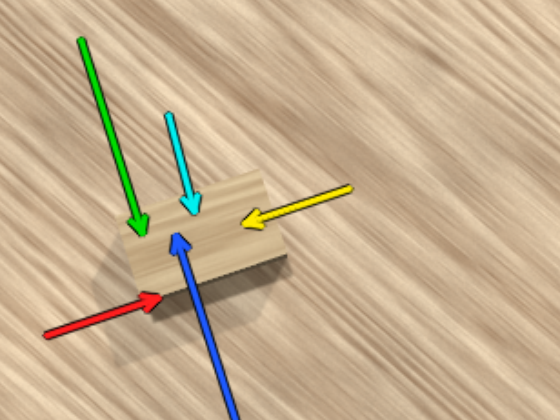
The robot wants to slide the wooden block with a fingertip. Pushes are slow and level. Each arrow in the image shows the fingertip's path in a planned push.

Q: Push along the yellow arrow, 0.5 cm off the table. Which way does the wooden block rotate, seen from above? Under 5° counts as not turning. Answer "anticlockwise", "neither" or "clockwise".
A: neither

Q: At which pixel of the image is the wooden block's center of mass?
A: [203, 237]
